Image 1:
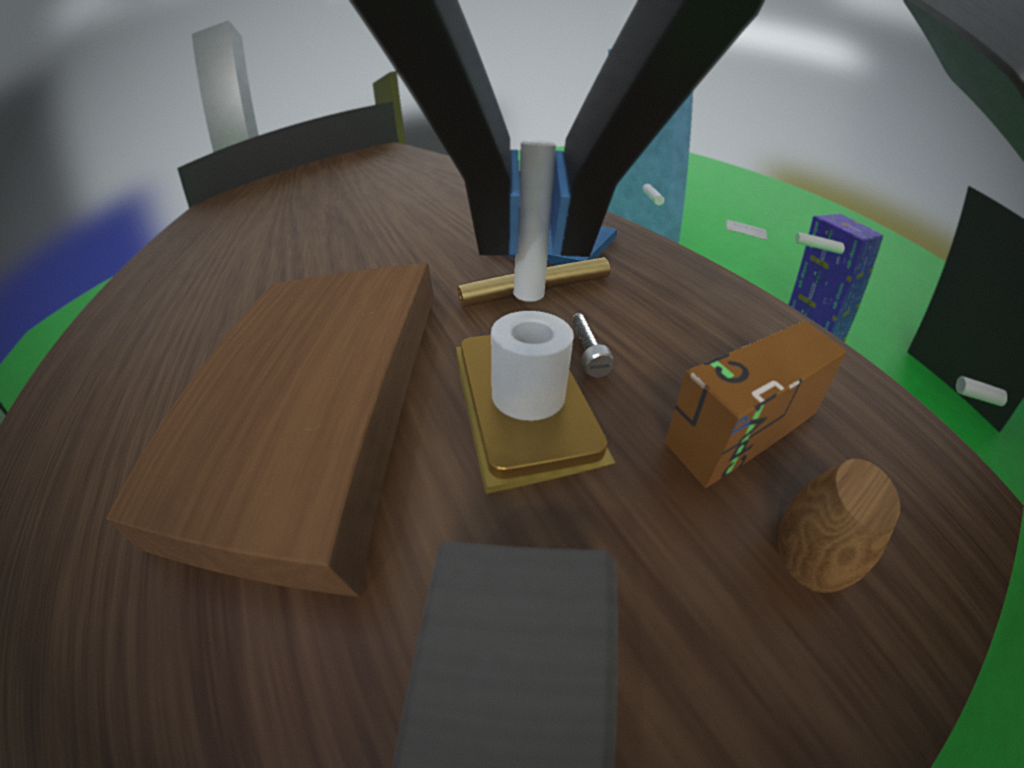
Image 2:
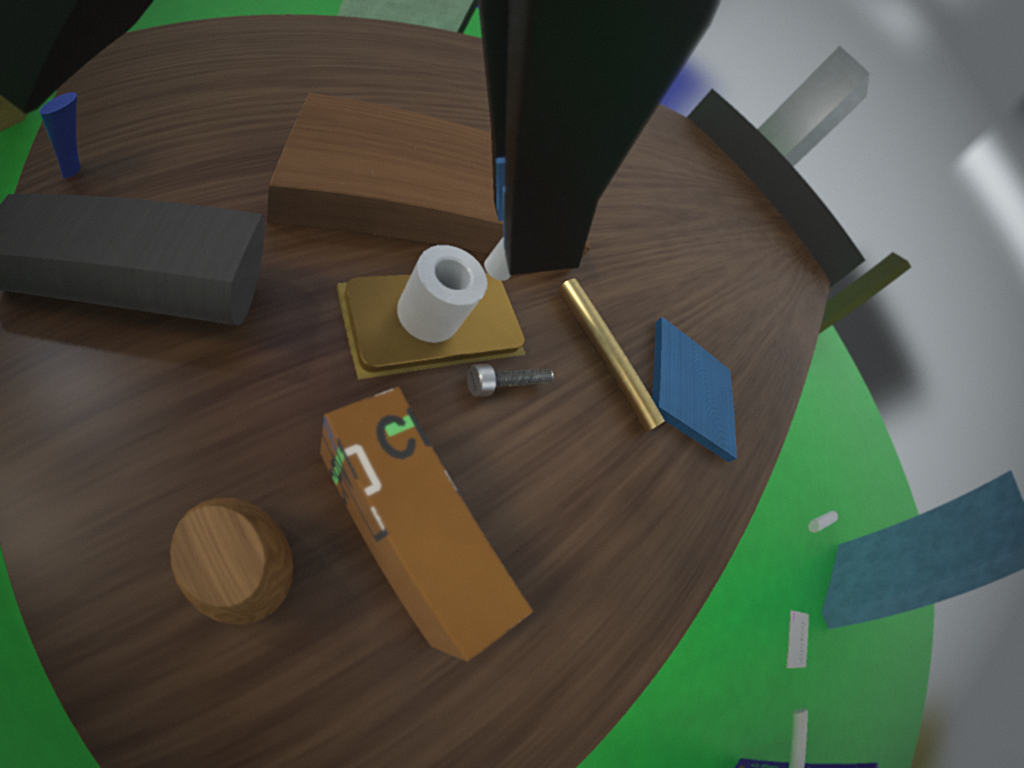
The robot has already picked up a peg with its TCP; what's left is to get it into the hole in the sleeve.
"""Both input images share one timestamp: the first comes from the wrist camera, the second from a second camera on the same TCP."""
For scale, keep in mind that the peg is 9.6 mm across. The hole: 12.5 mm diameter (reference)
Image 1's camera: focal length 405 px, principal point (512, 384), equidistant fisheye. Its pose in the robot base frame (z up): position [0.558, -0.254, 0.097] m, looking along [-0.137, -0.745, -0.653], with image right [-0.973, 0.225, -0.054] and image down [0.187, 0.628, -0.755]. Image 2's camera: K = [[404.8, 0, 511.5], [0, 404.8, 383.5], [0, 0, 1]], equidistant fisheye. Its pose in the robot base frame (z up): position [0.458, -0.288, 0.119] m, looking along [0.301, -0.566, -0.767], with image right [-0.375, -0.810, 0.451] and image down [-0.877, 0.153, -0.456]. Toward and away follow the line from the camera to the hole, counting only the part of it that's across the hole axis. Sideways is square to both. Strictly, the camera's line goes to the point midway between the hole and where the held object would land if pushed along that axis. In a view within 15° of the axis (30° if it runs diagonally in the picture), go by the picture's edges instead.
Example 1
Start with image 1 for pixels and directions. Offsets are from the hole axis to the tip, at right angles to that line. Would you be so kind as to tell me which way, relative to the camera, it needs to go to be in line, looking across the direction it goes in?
Toward the camera
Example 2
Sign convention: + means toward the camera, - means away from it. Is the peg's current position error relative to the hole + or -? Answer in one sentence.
The error is -.
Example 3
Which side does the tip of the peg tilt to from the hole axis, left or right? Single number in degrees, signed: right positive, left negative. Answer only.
-1
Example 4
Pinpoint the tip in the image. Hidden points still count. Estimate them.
(528, 295)
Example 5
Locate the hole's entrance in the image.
(532, 330)
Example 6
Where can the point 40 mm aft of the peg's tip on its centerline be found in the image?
(536, 168)
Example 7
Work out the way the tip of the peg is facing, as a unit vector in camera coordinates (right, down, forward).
[-0.04, 0.77, 0.64]
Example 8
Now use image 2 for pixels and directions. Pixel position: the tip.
(496, 269)
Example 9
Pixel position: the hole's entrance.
(453, 273)
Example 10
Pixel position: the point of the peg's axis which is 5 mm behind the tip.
(504, 260)
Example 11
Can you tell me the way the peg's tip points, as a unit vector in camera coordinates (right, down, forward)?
[-0.48, 0.37, 0.79]
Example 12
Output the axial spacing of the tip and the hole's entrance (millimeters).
5 mm
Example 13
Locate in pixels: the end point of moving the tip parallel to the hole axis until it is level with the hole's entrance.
(490, 277)
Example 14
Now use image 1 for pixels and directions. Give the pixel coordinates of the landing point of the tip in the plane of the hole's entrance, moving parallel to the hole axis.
(528, 308)
